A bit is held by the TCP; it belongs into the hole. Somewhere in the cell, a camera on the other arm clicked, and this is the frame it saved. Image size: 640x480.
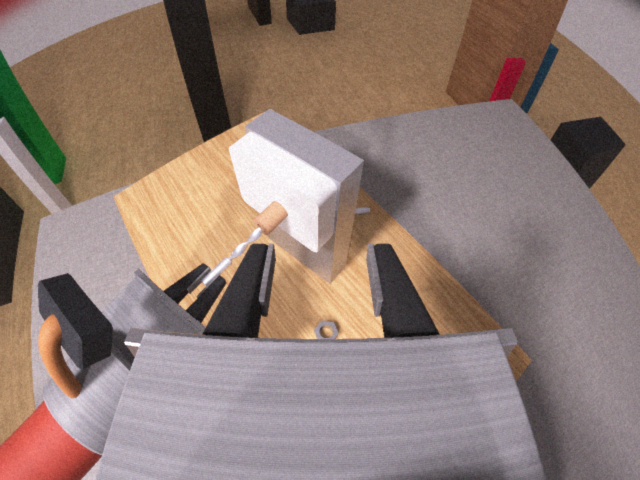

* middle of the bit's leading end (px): [260, 230]
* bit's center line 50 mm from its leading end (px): [218, 270]
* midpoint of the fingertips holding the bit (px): [214, 272]
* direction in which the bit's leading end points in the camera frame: [0.70, -0.67, 0.25]
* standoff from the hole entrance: 5.4 mm
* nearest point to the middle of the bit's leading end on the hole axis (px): [256, 231]
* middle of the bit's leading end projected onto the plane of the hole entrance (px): [265, 226]
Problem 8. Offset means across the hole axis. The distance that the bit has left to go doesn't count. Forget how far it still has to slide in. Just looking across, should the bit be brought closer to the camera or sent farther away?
farther away
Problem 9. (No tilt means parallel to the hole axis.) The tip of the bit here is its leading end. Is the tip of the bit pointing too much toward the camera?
Yes
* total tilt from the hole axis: 10.0°
